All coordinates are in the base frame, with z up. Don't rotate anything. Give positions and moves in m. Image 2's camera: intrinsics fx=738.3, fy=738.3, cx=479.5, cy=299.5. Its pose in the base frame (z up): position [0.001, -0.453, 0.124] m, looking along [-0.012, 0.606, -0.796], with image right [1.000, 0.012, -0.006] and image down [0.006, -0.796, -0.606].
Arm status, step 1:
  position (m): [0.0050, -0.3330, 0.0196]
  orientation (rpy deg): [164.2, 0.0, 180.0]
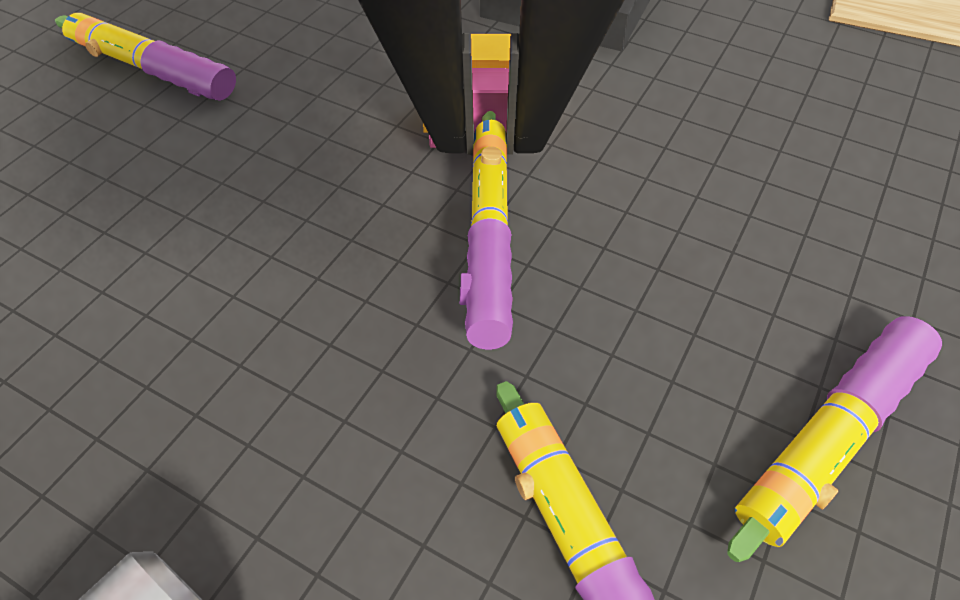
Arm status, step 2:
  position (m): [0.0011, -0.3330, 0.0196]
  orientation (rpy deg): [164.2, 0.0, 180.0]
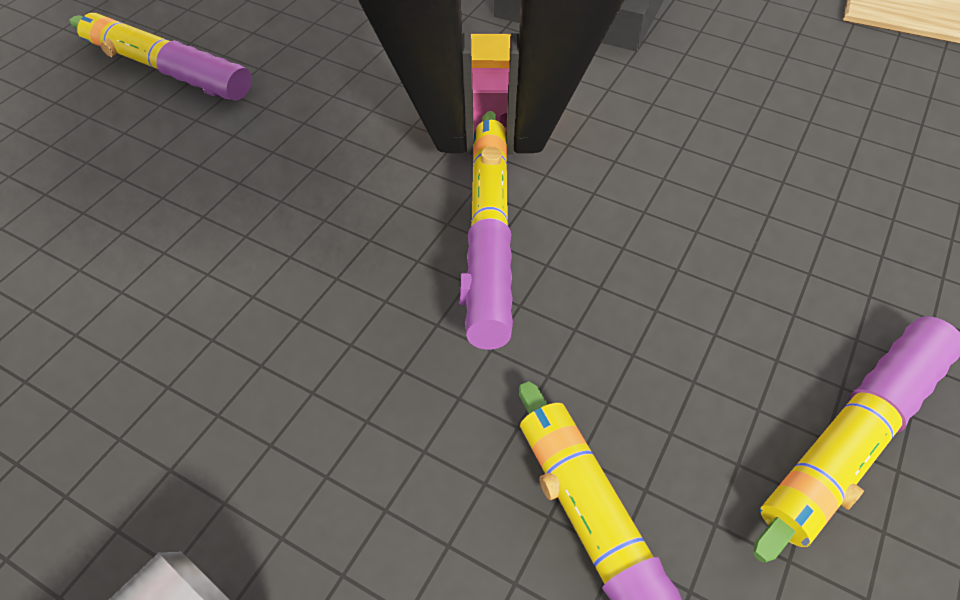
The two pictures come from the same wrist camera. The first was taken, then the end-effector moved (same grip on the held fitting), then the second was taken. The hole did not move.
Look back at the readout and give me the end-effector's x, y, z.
[0.0011, -0.3330, 0.0196]
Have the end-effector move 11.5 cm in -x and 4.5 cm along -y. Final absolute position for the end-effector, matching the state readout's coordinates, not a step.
[-0.1139, -0.3780, 0.0196]
